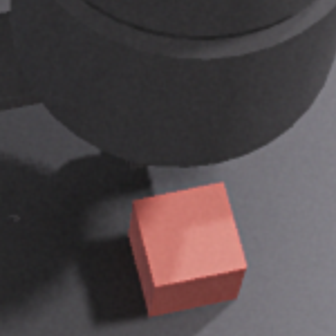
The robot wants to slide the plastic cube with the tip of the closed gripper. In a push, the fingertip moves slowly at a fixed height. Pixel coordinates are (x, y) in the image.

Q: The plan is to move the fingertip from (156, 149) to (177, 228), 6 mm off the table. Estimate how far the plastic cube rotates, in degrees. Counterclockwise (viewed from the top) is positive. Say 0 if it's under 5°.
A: 0
